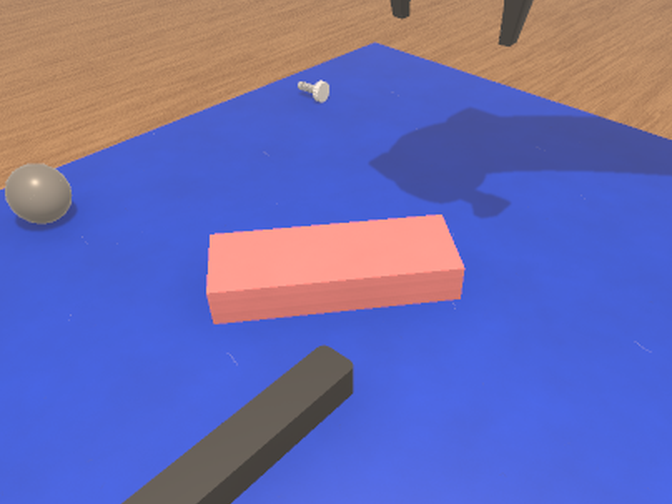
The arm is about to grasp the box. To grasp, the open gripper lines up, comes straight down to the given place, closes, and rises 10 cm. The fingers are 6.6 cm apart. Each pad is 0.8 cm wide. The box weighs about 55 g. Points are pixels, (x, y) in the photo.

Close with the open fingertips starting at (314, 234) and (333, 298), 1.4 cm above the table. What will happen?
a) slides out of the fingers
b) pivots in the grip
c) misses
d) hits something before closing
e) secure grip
e
